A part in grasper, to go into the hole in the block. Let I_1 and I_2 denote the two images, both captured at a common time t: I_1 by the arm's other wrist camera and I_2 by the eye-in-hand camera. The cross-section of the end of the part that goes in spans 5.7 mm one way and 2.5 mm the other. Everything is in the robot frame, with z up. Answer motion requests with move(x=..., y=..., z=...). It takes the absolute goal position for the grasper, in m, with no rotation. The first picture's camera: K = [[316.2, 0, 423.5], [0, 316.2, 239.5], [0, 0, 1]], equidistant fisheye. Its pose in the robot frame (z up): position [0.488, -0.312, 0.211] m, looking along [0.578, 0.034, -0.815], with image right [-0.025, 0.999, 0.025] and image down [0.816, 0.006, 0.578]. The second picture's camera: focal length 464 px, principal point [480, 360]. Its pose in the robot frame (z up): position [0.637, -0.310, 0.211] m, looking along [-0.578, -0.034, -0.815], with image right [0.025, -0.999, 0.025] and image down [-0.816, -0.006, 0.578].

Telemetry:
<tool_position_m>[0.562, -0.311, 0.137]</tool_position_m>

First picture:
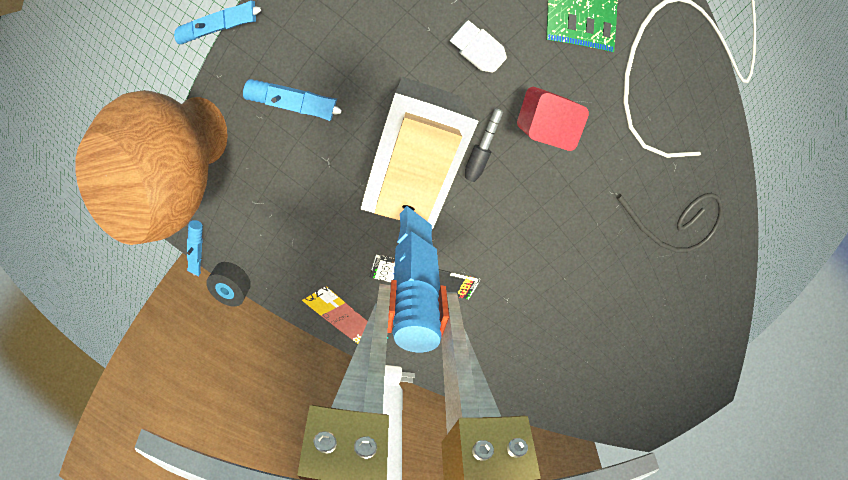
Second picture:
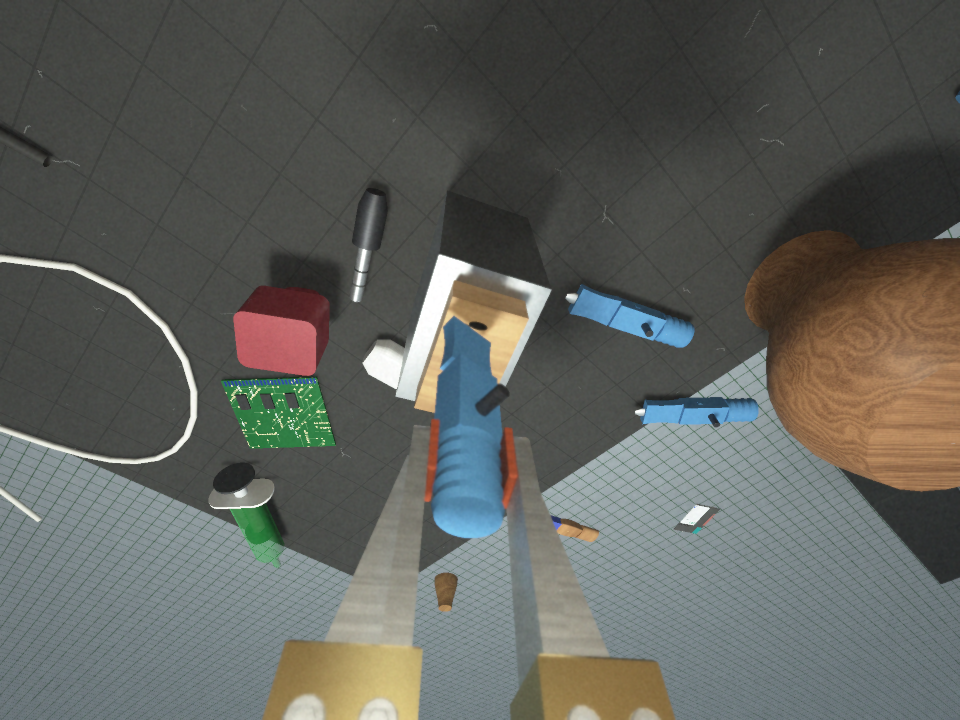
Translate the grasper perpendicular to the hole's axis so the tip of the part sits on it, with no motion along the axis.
move(x=0.561, y=-0.315, z=0.137)
